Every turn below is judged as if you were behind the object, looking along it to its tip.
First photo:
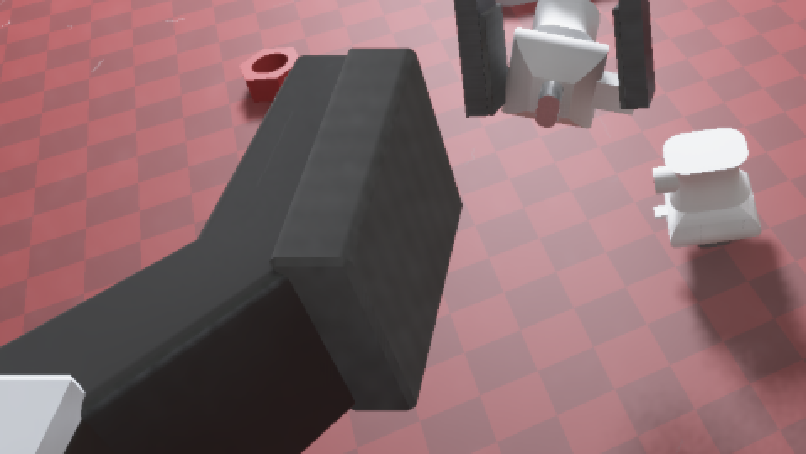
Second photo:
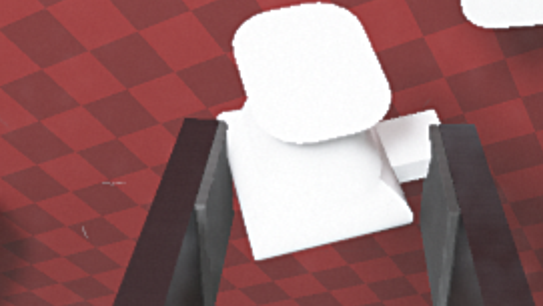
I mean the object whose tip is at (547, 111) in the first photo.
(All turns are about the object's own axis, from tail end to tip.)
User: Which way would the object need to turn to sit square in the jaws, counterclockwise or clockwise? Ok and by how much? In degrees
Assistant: clockwise, 17°
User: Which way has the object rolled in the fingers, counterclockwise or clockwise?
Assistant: counterclockwise
